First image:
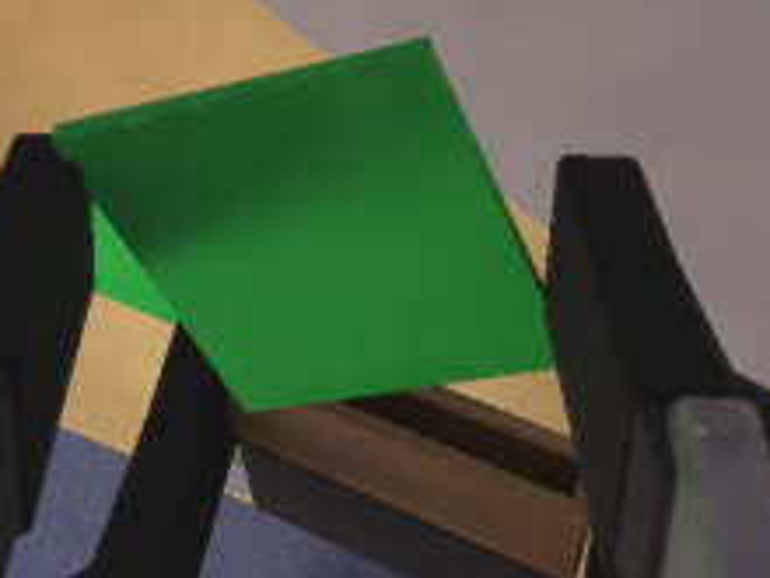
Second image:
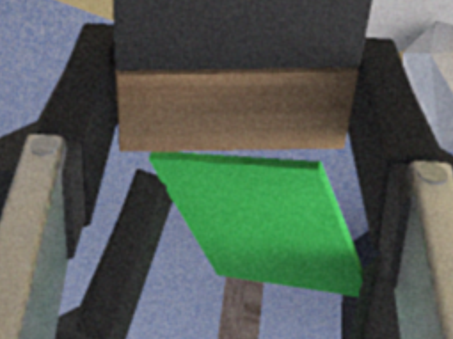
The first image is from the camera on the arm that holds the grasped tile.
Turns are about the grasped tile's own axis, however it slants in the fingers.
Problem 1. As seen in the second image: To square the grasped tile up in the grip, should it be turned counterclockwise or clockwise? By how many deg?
Clockwise, 2°
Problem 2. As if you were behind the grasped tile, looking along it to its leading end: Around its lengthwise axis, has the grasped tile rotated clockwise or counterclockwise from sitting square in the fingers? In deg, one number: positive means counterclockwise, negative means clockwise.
-2
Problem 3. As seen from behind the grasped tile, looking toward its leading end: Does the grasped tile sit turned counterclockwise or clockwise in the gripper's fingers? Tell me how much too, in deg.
Clockwise, 2°
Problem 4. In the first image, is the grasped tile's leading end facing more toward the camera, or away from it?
Away
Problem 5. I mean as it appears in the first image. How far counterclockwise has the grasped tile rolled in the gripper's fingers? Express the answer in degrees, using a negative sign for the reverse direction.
-2
